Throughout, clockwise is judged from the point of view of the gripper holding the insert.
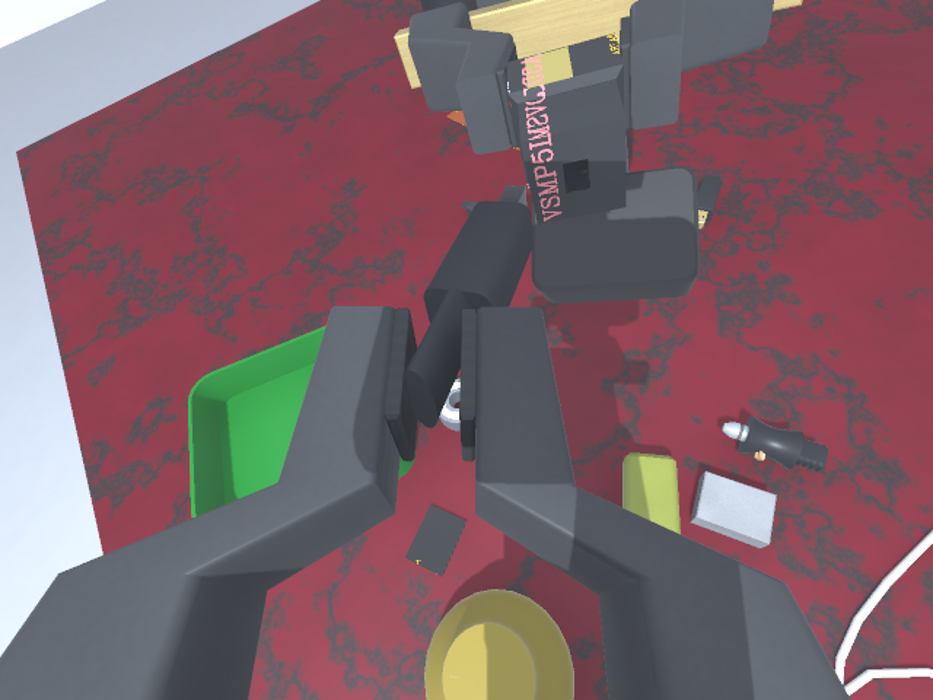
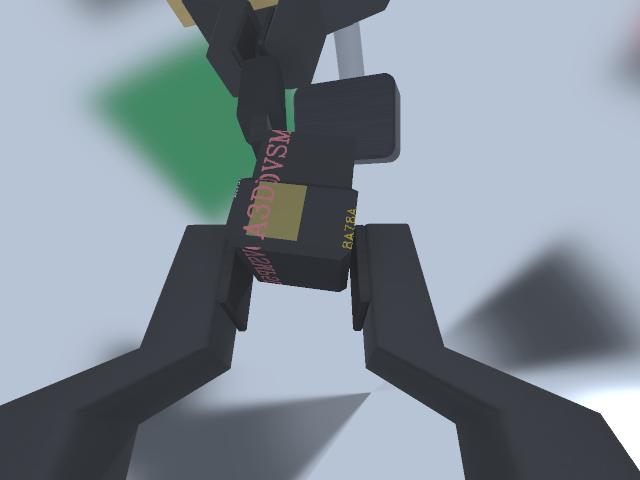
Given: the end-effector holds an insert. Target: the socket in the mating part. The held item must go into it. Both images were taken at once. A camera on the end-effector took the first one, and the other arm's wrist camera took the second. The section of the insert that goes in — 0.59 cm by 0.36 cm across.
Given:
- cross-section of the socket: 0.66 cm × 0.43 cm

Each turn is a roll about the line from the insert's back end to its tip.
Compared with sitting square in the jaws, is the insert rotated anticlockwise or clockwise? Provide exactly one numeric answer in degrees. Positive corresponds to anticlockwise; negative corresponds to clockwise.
7
